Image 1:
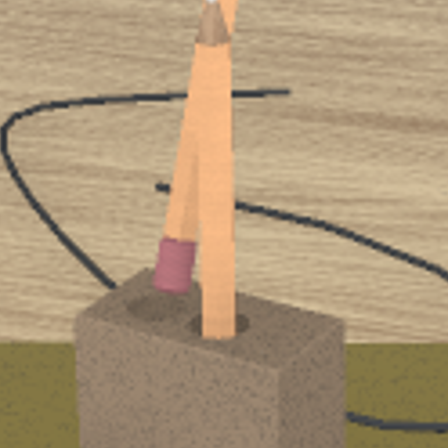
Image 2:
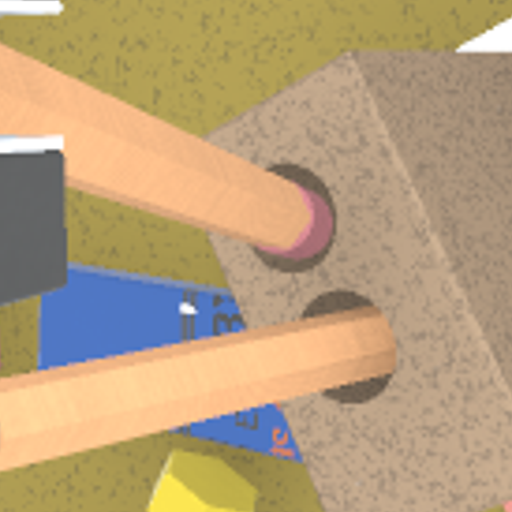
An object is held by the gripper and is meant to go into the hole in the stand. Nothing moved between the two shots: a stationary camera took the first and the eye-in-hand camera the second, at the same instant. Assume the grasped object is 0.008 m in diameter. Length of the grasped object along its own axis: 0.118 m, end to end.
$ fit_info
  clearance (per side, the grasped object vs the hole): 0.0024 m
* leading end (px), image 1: (170, 291)
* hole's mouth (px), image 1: (156, 307)
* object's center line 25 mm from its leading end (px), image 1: (190, 176)
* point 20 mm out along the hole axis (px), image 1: (153, 222)
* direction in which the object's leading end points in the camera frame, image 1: [-0.17, 0.97, 0.17]
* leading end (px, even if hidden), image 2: (298, 224)
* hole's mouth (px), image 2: (288, 218)
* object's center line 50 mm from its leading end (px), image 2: (173, 175)
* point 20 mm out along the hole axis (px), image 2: (187, 230)
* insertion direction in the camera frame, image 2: [0.70, 0.02, 0.72]
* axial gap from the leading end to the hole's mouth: 3.0 mm
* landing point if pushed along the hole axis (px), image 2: (312, 222)
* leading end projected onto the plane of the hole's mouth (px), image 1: (170, 304)
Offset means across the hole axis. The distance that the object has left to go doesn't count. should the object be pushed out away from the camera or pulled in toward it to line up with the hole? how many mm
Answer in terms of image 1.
pulled in toward the camera, 1.3 mm
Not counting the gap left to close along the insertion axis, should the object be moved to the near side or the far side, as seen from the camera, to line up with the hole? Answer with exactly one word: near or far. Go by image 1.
near
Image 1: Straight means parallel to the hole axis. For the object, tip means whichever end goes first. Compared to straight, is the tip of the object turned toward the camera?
Yes
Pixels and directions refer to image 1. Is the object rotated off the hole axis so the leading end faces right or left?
left
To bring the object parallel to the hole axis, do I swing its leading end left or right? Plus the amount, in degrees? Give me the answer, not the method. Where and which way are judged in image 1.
right, 12 degrees
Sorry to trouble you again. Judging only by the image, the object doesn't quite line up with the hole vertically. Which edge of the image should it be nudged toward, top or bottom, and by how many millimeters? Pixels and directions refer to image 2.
Top, 0.8 mm
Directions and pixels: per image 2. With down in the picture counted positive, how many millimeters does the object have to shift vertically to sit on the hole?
-0.8 mm
